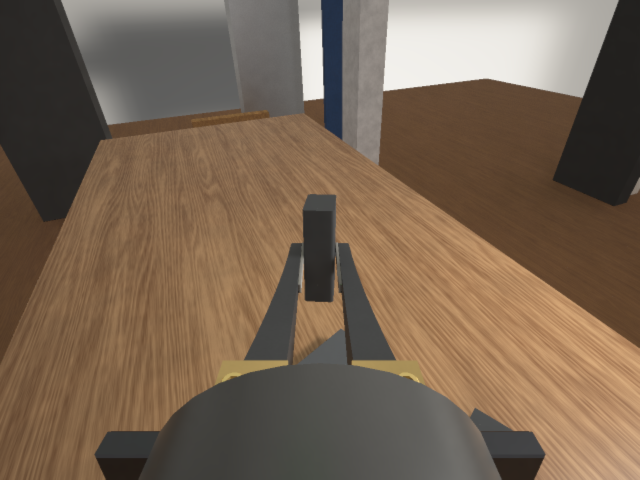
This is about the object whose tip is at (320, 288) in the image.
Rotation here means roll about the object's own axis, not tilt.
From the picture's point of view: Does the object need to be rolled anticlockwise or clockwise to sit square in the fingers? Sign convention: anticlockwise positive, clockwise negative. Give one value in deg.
4

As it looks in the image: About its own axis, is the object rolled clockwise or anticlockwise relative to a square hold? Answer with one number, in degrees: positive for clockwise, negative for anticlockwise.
4
